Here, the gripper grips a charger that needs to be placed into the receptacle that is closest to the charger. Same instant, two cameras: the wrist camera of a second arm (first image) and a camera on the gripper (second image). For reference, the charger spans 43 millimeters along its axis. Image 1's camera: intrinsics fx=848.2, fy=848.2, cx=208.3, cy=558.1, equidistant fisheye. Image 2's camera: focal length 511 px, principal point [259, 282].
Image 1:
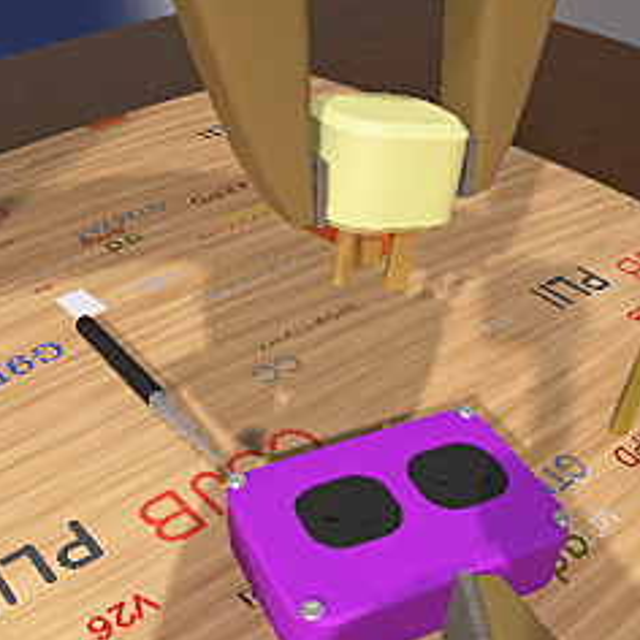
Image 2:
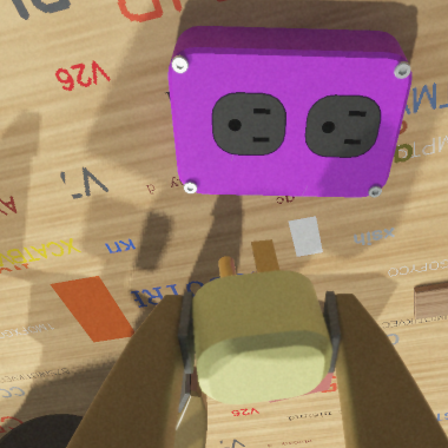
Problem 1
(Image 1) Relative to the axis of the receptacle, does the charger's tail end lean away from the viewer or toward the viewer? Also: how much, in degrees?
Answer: Away, 4 degrees
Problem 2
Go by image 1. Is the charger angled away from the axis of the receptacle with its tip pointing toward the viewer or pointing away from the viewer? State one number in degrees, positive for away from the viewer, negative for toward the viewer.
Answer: -4
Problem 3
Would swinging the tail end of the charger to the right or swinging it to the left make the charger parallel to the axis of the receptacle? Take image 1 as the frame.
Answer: Left
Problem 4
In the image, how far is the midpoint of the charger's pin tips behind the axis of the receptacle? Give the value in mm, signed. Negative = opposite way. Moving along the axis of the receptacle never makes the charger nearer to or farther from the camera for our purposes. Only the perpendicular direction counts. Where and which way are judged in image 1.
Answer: -1.5
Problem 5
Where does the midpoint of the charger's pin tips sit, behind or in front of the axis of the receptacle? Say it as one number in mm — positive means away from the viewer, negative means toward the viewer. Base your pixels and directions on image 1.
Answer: -1.5
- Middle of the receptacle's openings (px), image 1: [348, 509]
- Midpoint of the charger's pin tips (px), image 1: [361, 280]
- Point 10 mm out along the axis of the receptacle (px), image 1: [350, 485]
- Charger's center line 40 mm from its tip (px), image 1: [387, 121]
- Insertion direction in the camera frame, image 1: [0.08, 0.66, 0.75]
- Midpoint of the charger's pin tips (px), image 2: [245, 258]
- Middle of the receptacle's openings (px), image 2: [249, 125]
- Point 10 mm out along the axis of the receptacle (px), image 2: [248, 137]
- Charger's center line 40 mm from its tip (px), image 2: [265, 366]
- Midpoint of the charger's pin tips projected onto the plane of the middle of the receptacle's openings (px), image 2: [248, 129]
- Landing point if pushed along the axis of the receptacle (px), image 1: [351, 513]
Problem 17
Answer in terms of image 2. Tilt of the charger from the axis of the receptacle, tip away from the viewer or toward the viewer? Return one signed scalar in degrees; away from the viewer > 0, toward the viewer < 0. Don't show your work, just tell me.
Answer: 0
